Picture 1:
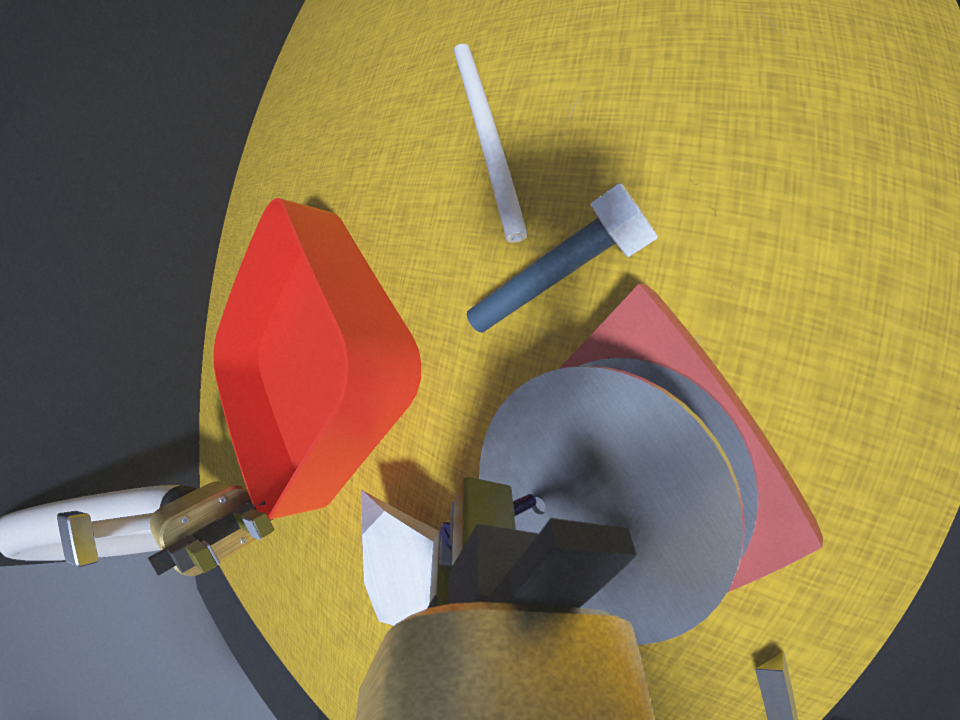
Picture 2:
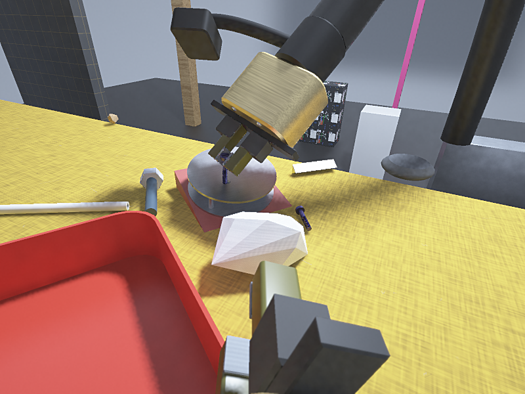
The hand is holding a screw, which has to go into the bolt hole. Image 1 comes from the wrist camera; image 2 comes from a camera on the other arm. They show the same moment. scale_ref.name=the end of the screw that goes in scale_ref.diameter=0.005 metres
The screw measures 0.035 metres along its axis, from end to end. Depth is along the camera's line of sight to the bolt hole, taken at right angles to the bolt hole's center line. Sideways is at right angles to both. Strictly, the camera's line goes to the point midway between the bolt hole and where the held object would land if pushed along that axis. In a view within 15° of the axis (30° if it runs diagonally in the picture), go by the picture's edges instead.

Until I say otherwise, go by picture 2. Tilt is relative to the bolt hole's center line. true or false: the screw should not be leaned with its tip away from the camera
true
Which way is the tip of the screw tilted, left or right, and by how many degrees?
Right, 2 degrees
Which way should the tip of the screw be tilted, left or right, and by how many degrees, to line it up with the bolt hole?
Left, 2 degrees
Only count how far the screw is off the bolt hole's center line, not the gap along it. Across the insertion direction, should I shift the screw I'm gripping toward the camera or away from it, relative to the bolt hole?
I should shift it away from the camera.
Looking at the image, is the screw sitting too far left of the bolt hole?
Yes
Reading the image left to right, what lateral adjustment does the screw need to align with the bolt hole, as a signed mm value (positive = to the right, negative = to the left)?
+2 mm
